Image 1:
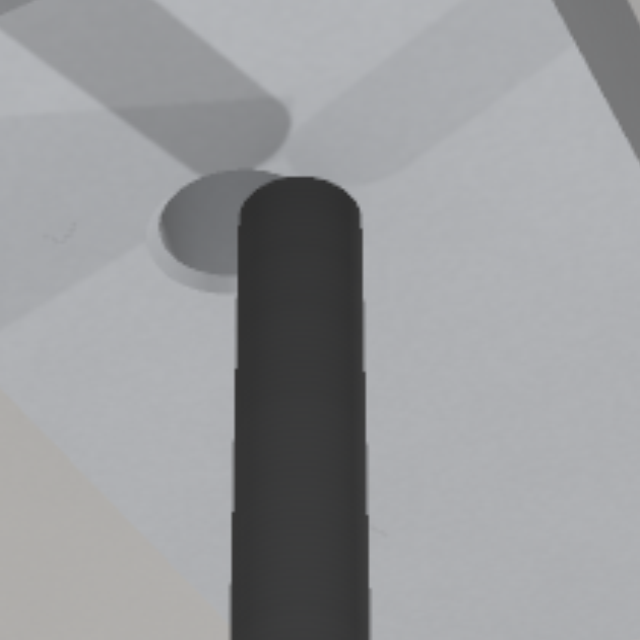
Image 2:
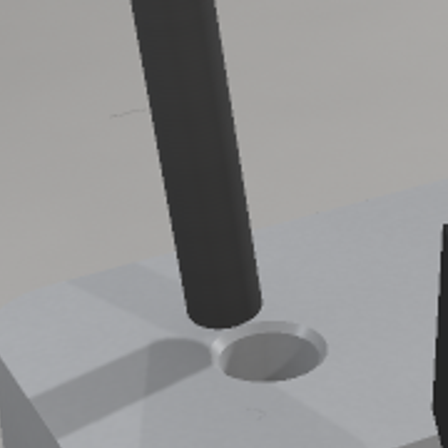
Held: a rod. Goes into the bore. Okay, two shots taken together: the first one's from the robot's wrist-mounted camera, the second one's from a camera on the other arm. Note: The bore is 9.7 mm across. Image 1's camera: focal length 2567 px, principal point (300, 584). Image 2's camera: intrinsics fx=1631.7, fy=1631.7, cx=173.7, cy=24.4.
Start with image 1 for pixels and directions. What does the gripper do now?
Tilt the rod's back end 5.6° right and 4.5° to the far side, pivoting on its leading end. Move the rod 3.9 mm left and 3.7 mm to the far side. Then slide it straight in.
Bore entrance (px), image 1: (237, 233)
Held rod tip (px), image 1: (300, 221)
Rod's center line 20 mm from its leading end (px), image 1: (300, 474)
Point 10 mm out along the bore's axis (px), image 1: (252, 358)
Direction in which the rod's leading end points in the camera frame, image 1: [0.00, -0.79, 0.62]
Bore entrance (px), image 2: (268, 350)
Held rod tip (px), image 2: (224, 306)
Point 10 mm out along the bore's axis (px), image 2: (261, 257)
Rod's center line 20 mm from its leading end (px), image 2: (194, 127)
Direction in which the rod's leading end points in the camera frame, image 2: [0.15, 0.90, 0.41]
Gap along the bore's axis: 3.0 mm
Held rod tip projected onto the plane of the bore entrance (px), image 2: (226, 333)
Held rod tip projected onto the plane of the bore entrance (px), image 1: (295, 184)
